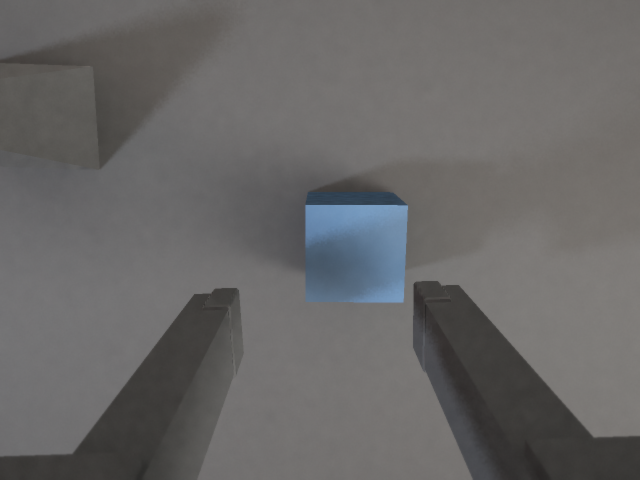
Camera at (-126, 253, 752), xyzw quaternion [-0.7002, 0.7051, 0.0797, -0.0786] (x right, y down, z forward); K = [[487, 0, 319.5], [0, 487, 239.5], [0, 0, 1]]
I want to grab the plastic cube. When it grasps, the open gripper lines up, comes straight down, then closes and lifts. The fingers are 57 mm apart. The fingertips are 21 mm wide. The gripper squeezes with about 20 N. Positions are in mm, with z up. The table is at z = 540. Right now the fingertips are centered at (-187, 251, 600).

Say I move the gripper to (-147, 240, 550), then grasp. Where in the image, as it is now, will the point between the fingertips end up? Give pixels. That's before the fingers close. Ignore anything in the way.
(351, 181)

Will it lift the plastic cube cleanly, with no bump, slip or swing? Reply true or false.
true
